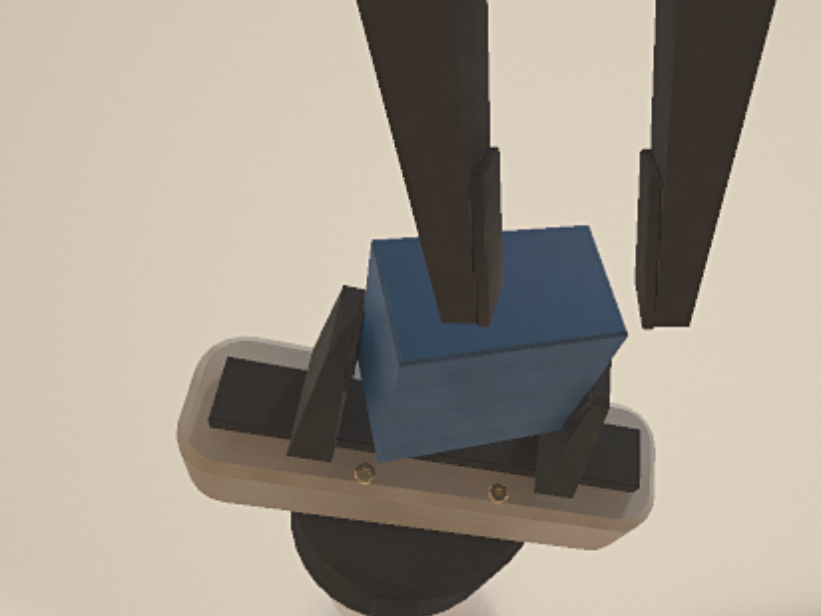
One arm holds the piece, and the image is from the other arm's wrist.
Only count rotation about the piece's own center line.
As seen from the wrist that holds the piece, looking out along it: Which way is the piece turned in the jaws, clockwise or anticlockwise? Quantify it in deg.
Clockwise, 20.1°

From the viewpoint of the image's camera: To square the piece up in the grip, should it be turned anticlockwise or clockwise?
Clockwise

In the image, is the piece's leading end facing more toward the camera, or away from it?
Toward
